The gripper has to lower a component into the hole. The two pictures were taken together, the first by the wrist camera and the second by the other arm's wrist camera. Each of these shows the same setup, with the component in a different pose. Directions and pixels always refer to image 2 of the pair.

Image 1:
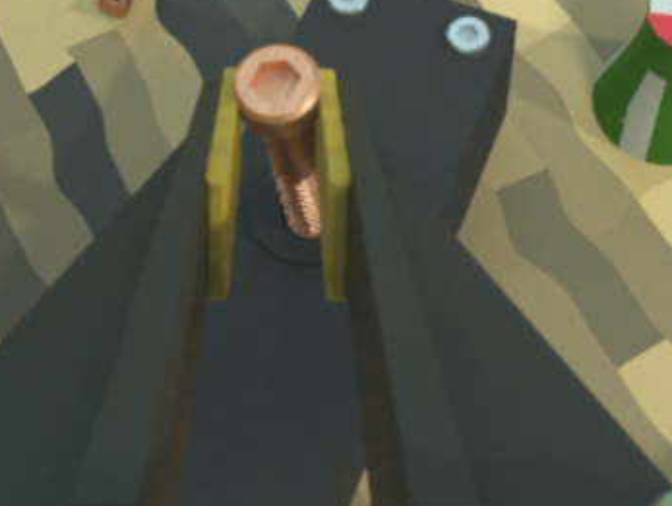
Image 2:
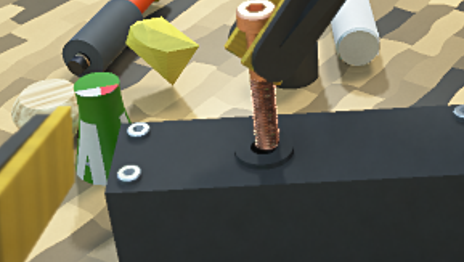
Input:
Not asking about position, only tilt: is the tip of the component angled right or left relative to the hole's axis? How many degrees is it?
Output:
0°

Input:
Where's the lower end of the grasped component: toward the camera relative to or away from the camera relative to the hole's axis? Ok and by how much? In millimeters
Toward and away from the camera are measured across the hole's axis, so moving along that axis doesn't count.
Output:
away, 1.0 mm

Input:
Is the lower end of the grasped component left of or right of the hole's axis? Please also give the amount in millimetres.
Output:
right, 1.0 mm

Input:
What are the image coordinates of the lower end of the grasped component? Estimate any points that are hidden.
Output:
(267, 143)

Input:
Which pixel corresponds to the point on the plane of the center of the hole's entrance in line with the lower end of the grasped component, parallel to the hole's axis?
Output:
(267, 143)

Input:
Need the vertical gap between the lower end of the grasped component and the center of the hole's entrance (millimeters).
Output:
0.2 mm

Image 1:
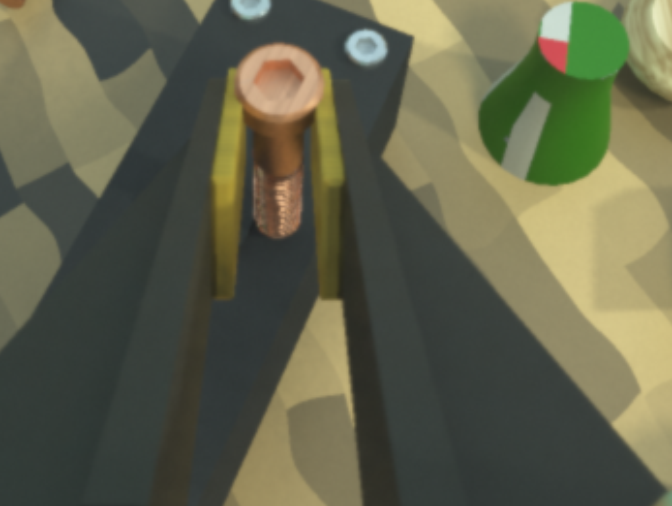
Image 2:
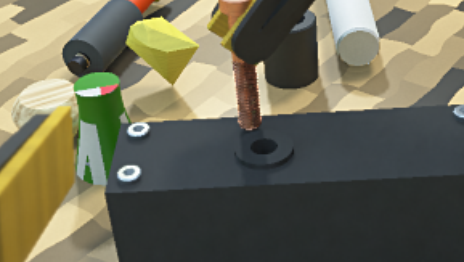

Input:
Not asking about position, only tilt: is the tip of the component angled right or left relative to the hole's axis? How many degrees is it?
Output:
0°

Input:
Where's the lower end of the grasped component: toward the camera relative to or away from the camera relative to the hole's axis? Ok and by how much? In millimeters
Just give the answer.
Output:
away, 10.2 mm

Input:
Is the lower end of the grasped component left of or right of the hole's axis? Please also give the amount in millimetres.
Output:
left, 2.9 mm

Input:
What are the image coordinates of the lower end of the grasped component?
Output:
(250, 123)

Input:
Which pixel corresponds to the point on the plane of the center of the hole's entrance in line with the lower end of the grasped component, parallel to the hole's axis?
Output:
(250, 124)

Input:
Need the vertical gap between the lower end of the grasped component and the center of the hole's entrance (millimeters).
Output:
0.1 mm

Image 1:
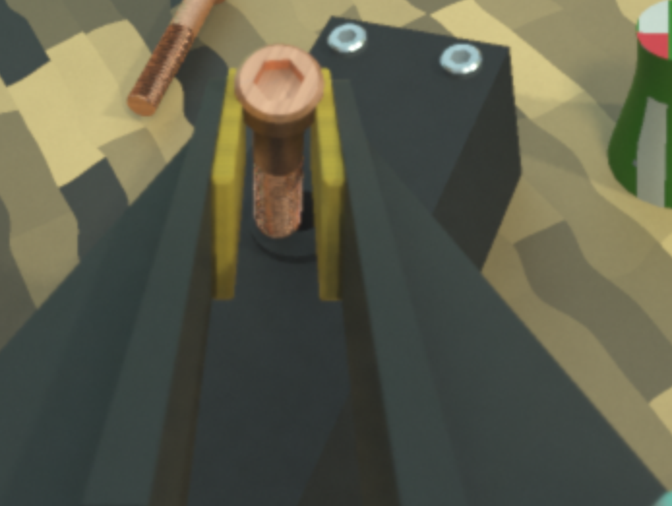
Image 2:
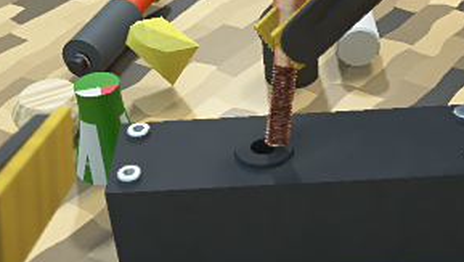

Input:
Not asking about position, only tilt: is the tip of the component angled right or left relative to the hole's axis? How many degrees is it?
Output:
left, 11°

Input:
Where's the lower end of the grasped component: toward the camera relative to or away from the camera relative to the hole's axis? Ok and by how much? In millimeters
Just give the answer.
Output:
toward, 1.8 mm

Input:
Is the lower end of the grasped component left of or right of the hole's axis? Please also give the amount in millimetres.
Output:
right, 3.2 mm

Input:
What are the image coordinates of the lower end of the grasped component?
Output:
(276, 143)

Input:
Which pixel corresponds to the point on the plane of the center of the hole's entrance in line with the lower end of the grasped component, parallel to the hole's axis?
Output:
(277, 149)

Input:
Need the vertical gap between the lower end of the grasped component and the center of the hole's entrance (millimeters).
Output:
2.0 mm

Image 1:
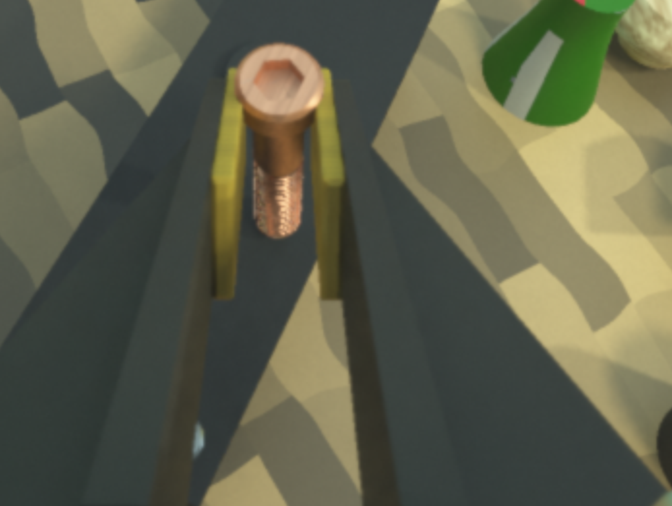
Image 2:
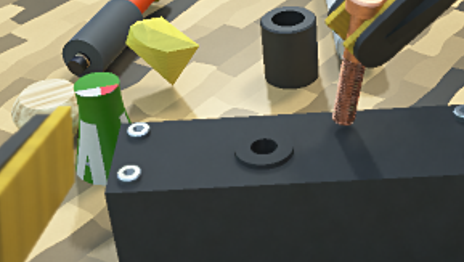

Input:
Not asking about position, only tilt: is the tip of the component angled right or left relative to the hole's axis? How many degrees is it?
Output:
left, 9°

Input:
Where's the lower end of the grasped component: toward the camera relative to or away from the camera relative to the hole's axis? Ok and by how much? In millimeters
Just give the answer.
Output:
away, 9.2 mm

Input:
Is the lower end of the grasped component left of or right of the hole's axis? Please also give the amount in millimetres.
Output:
right, 20.3 mm

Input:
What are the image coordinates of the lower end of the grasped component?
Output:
(343, 118)

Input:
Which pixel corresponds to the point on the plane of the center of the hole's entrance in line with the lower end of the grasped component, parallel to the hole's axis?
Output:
(343, 120)

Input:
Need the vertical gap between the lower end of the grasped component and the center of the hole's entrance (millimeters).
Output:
0.7 mm

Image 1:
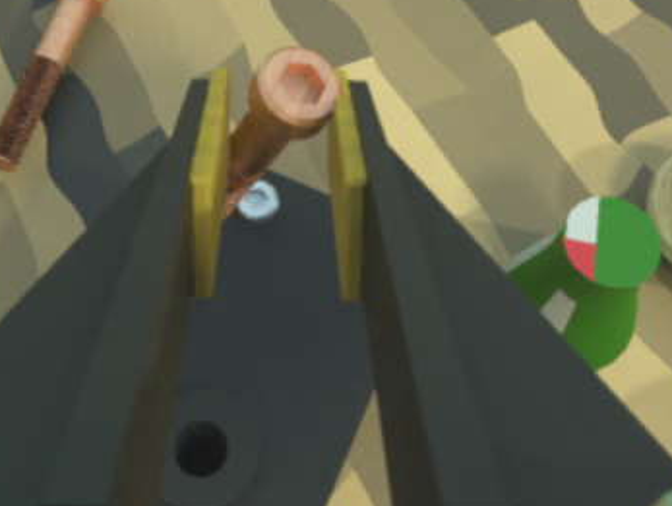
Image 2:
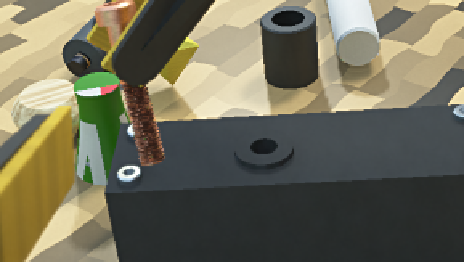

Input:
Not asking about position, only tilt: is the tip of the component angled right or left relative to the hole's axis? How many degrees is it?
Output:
right, 5°

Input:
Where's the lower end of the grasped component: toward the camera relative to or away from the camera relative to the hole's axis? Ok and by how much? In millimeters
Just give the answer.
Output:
toward, 8.8 mm

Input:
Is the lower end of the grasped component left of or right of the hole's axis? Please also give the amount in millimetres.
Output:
left, 26.9 mm

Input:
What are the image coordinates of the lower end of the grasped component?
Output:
(153, 160)

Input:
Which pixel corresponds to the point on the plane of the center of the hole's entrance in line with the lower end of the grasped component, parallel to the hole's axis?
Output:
(156, 182)

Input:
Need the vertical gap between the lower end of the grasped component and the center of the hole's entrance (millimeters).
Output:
6.5 mm
